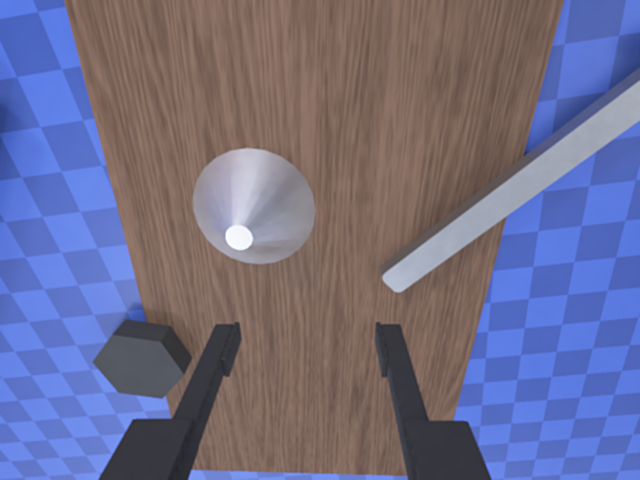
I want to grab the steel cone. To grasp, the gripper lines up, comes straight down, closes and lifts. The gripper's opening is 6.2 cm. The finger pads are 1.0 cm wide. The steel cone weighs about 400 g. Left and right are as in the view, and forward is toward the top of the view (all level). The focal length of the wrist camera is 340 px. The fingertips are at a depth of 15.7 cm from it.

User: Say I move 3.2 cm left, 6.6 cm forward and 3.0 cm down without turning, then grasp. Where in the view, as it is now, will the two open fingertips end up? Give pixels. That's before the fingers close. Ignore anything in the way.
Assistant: (173, 173) and (307, 172)

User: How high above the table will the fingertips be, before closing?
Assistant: 2.2 cm

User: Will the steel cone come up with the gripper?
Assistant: No.

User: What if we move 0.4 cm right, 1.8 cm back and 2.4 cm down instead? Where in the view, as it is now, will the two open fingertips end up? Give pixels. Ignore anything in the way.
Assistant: (261, 326) and (374, 326)

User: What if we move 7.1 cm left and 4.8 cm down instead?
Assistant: (139, 275) and (243, 274)

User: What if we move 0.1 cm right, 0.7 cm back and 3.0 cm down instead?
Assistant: (255, 303) and (368, 303)

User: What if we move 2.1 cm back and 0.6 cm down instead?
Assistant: (247, 355) and (370, 355)

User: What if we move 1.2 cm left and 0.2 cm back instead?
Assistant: (216, 332) and (349, 332)

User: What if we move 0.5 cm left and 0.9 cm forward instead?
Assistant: (229, 314) and (366, 314)

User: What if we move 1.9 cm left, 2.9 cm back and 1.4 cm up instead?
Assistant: (198, 398) and (332, 399)

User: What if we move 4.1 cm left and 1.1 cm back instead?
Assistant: (158, 348) and (287, 348)
